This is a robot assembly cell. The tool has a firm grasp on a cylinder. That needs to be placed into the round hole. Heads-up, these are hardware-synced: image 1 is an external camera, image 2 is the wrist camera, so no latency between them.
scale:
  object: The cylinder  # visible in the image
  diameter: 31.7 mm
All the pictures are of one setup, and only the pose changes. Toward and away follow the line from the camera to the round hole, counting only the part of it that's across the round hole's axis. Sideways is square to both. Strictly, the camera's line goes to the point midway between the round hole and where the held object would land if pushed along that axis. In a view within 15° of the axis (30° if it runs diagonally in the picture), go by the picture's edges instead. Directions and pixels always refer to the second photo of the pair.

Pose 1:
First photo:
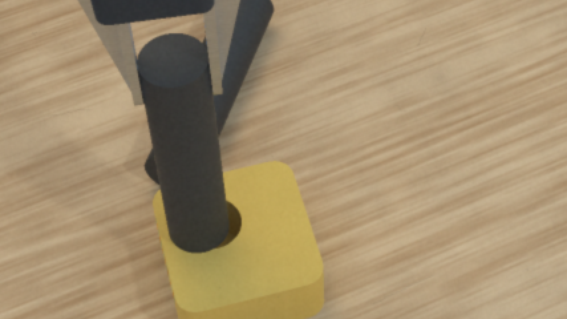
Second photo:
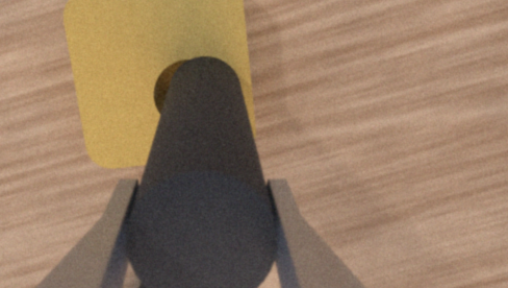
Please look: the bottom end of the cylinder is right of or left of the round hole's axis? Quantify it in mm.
right, 6.7 mm
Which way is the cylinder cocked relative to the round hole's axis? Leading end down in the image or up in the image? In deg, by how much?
0°
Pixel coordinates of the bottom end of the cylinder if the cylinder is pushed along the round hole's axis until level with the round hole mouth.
[205, 91]
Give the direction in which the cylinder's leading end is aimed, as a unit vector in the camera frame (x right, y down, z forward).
[0.00, -0.24, 0.97]

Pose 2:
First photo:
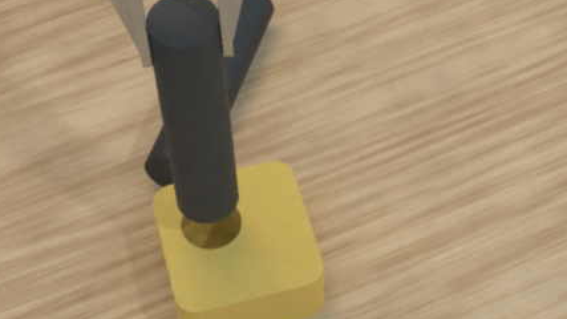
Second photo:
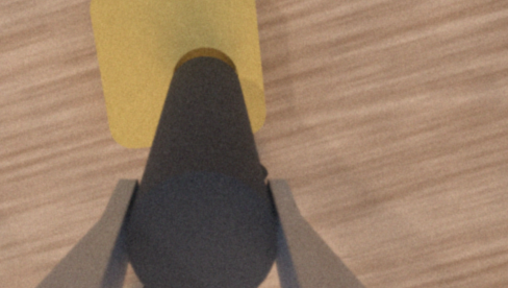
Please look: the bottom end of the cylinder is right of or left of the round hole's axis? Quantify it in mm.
0.0 mm
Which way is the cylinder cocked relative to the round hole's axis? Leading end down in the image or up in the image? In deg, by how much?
0°
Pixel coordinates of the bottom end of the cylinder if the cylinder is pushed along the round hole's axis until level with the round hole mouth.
[205, 80]
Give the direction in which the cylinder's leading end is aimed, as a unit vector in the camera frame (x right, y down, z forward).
[0.00, -0.24, 0.97]

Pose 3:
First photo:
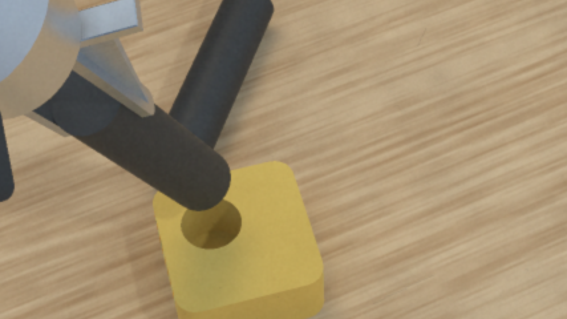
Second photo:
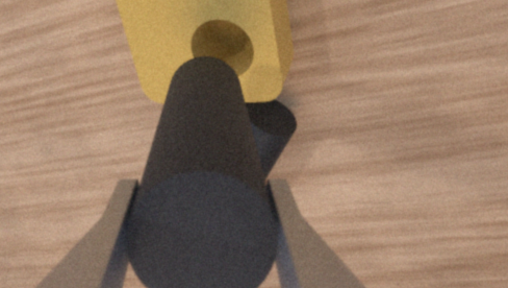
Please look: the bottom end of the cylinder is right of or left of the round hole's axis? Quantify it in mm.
right, 3.3 mm
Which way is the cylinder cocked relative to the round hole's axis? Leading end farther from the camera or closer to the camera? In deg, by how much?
farther, 24°
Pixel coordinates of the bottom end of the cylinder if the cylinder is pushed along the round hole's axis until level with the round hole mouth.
[226, 55]
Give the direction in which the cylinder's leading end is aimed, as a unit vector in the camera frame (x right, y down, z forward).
[0.00, -0.24, 0.97]

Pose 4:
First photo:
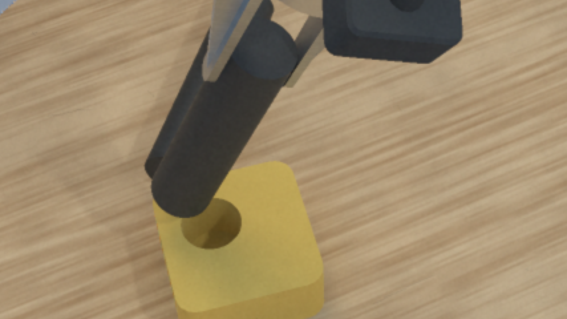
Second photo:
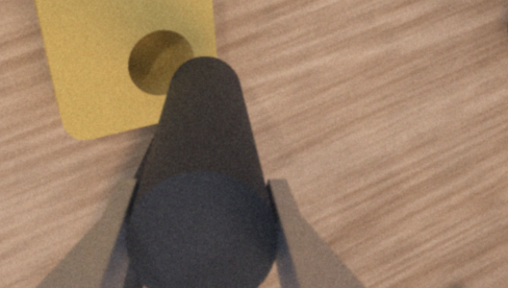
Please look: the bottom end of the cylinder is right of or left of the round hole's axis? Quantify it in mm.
right, 12.6 mm
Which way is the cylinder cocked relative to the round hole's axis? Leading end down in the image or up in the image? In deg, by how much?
down, 9°
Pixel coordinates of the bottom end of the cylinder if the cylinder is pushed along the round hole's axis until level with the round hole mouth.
[187, 73]
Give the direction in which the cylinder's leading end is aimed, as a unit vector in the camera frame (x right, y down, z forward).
[0.00, -0.24, 0.97]

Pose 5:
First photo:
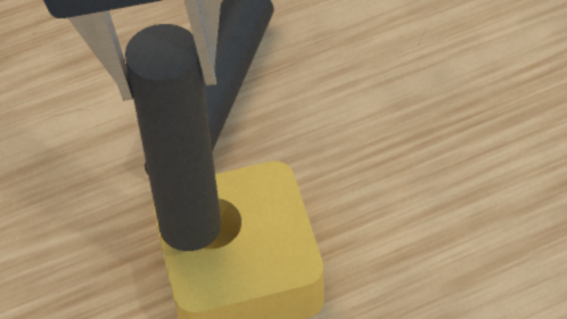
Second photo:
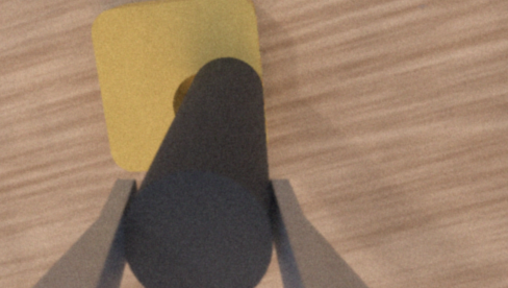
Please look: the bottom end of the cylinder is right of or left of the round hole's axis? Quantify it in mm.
right, 10.5 mm
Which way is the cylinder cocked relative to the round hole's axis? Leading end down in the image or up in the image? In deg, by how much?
0°
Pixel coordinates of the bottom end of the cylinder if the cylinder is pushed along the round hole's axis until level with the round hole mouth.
[228, 84]
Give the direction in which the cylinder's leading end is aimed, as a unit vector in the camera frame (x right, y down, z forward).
[0.08, -0.24, 0.97]
